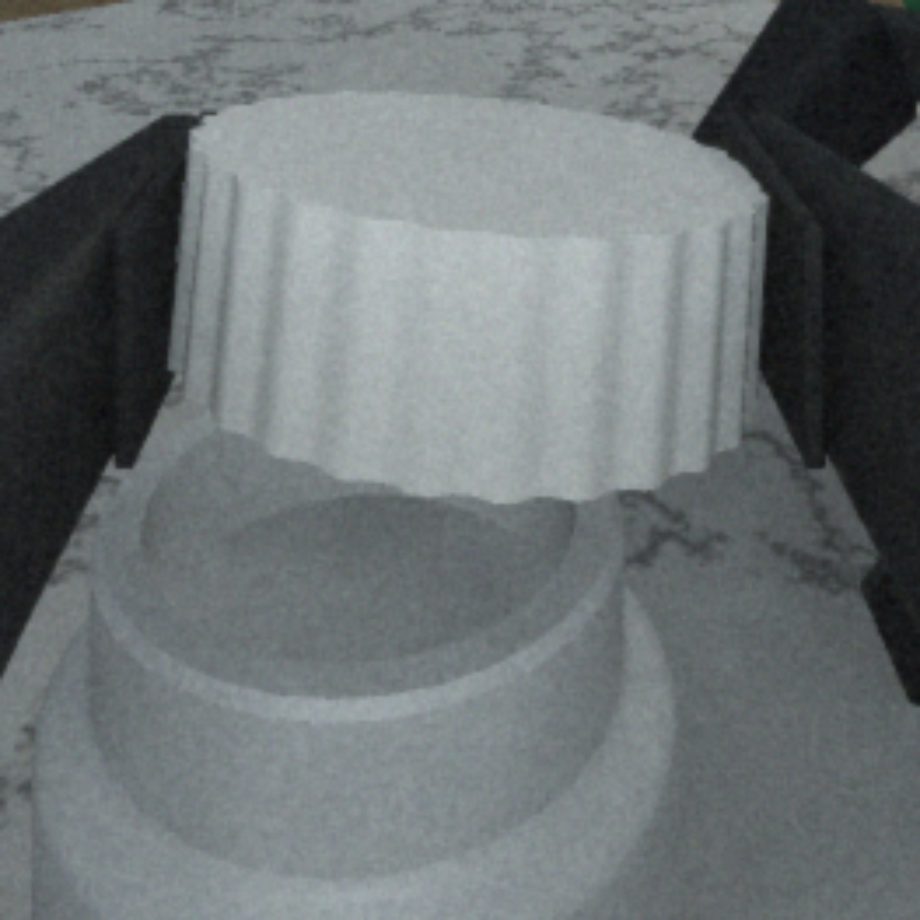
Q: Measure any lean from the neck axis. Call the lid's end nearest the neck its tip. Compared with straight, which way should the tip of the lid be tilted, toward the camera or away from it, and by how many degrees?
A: Away from the camera, 6°

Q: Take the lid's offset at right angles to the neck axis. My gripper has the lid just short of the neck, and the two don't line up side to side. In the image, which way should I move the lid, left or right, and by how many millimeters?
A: Left, 9 mm

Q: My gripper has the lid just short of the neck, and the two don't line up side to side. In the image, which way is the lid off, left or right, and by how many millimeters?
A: Right, 9 mm

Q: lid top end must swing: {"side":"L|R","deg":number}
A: {"side":"L","deg":5}

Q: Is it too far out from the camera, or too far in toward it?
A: Too far in toward the camera, 1 mm.

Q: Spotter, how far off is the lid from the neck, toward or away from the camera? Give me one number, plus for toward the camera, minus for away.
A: +1 mm
